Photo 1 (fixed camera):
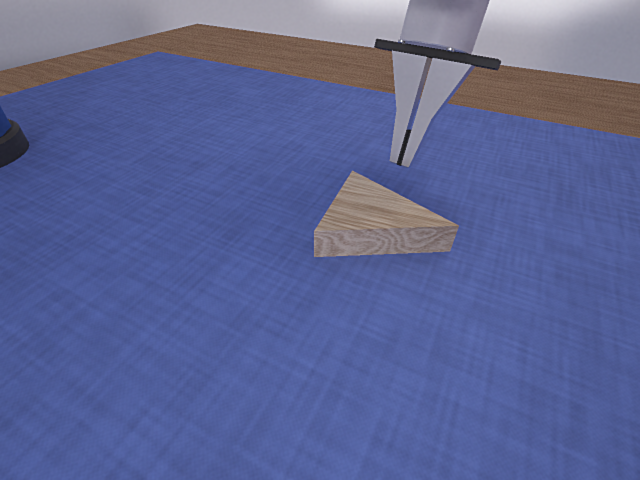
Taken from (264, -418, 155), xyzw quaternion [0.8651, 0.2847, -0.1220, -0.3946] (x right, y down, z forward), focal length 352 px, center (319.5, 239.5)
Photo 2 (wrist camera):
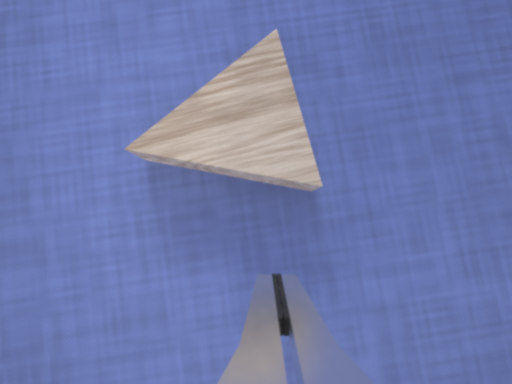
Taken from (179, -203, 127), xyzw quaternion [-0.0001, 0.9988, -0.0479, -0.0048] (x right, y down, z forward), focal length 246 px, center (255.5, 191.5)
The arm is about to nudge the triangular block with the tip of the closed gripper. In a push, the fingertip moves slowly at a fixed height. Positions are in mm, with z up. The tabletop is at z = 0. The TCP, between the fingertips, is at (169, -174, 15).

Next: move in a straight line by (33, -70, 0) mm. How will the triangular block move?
It slides, and turns clockwise by about 20° (seen from above).
